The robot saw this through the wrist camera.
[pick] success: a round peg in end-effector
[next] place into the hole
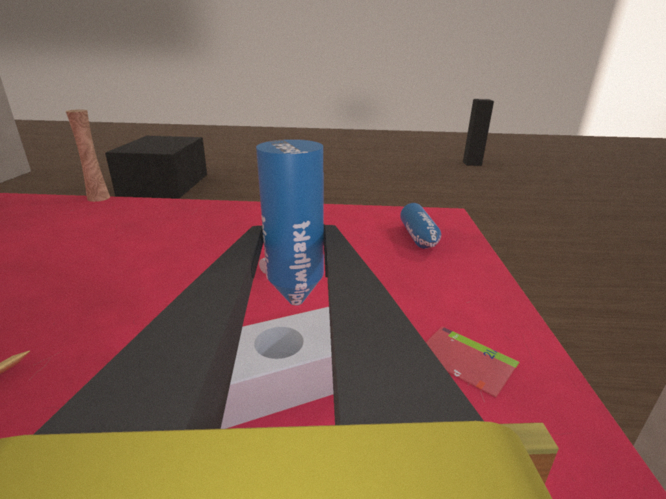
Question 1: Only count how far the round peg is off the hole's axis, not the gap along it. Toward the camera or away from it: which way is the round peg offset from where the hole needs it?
Toward

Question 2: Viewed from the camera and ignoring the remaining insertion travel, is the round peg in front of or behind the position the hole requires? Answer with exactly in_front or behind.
in_front

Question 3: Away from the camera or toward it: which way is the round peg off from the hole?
toward

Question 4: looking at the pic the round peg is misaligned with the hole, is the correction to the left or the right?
to the left
